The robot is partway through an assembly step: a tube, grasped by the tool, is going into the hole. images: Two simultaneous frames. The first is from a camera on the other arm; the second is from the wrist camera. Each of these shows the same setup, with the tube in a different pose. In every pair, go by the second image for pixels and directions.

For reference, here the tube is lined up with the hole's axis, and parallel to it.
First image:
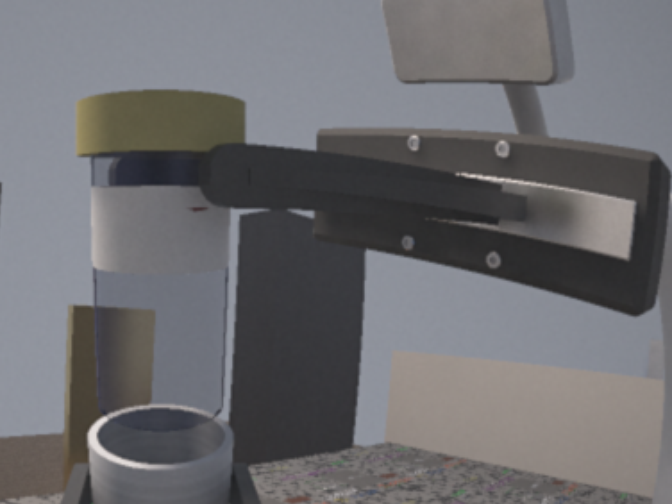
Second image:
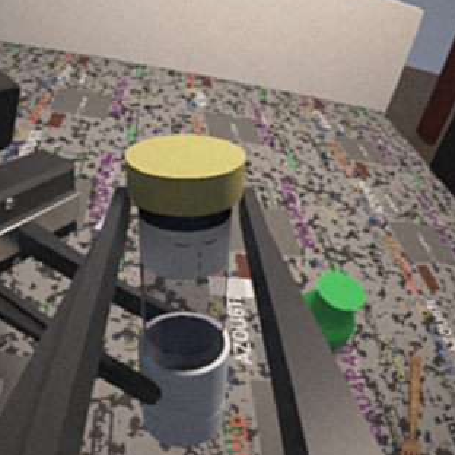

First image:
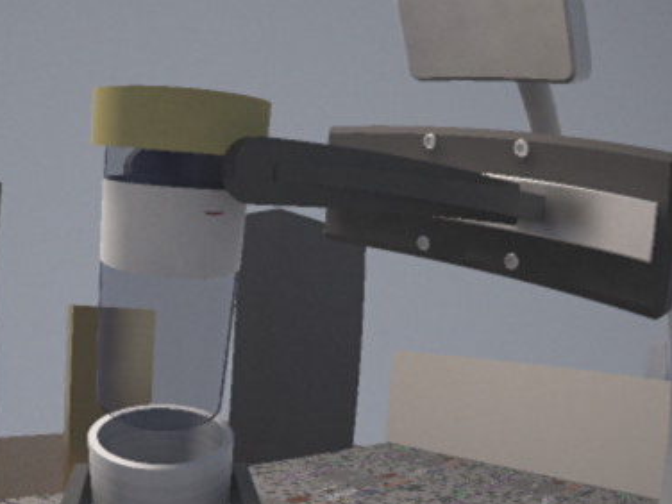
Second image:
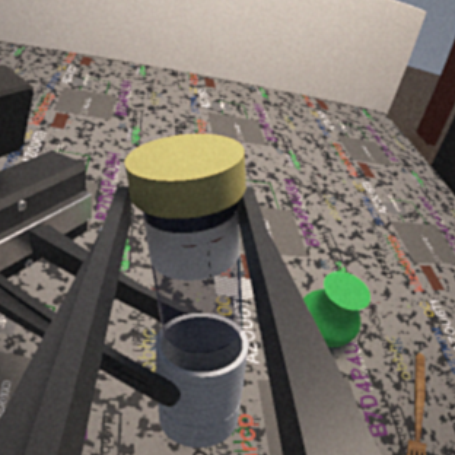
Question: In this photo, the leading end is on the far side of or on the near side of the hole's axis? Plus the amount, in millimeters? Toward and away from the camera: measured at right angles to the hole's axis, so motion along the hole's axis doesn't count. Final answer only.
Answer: 0.4 mm to the far side

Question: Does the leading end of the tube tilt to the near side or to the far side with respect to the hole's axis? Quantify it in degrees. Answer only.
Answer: 1° to the far side
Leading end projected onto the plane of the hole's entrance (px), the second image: (202, 341)

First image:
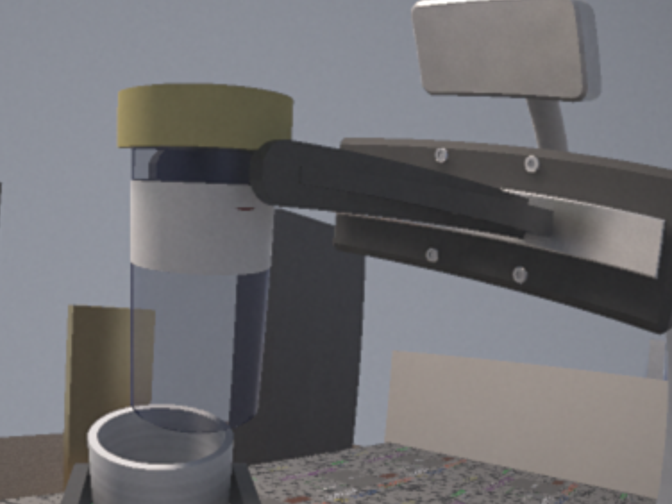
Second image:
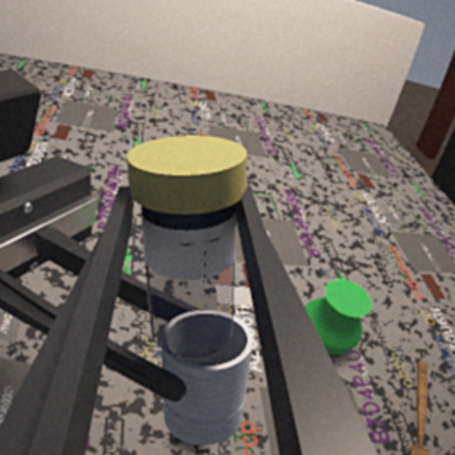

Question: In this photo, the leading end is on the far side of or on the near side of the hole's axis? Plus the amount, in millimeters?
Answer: 5.1 mm to the near side
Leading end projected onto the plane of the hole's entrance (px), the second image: (191, 347)

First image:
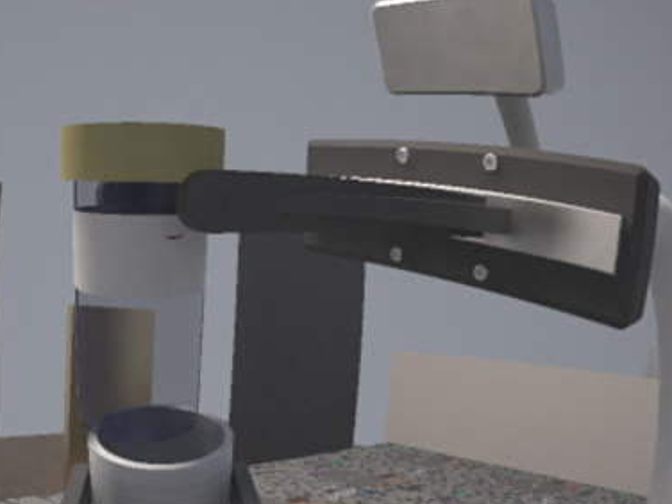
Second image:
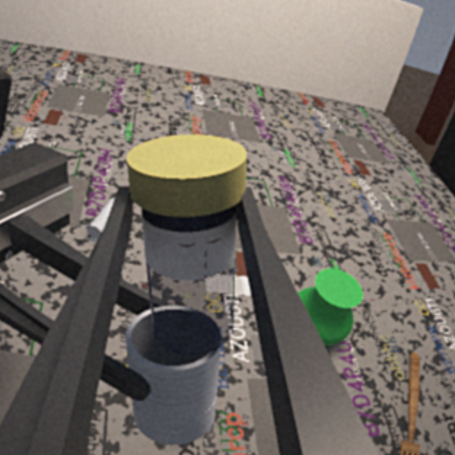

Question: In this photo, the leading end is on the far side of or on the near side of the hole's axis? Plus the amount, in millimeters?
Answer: 1.9 mm to the far side

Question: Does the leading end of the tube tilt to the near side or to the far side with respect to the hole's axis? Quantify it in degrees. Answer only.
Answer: 0°
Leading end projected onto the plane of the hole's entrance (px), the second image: (193, 332)

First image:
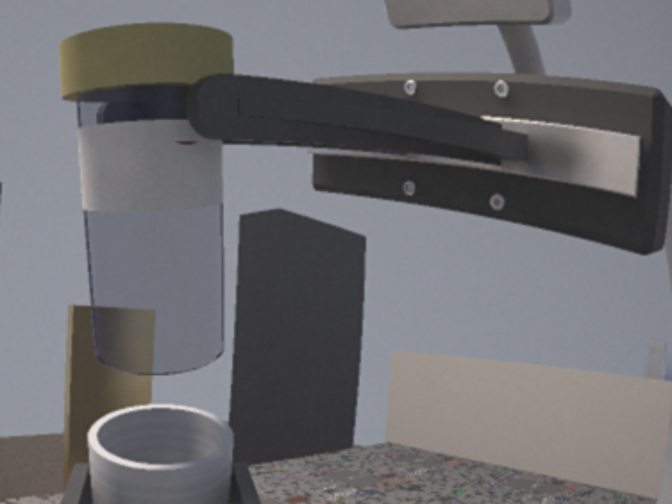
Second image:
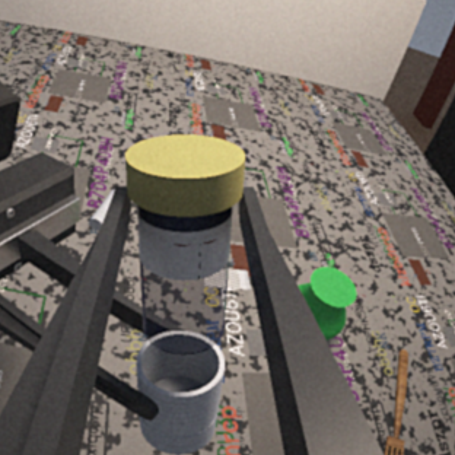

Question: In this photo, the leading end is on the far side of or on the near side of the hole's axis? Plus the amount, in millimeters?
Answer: 0.1 mm to the near side

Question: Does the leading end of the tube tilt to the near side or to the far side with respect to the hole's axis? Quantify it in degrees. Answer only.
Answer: 4° to the near side
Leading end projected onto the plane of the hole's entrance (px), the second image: (182, 362)
